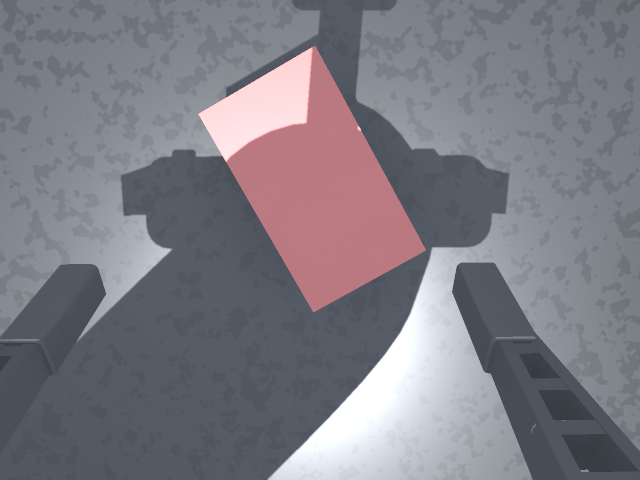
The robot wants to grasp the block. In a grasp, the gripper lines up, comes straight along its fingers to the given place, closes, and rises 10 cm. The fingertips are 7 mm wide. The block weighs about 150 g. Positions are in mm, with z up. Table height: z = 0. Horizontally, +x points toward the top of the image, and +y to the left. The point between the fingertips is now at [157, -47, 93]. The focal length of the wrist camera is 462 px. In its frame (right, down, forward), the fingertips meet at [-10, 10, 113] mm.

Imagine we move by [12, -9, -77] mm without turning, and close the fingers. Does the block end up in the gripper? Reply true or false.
true
